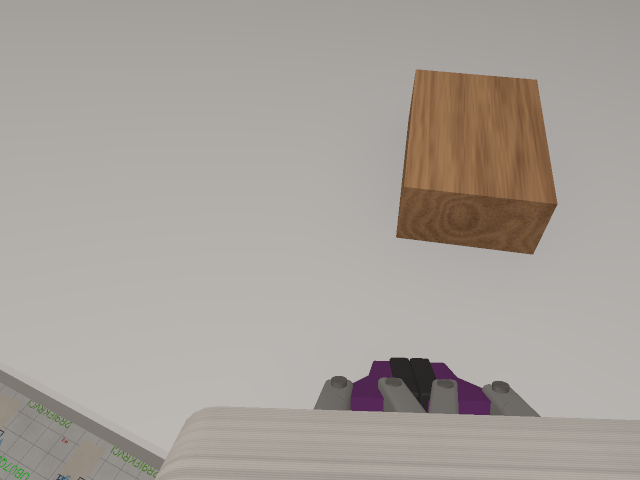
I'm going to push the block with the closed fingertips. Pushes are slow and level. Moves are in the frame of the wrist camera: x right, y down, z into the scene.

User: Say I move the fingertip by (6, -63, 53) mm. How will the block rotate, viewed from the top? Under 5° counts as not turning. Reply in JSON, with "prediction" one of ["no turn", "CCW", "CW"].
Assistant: {"prediction": "CW"}
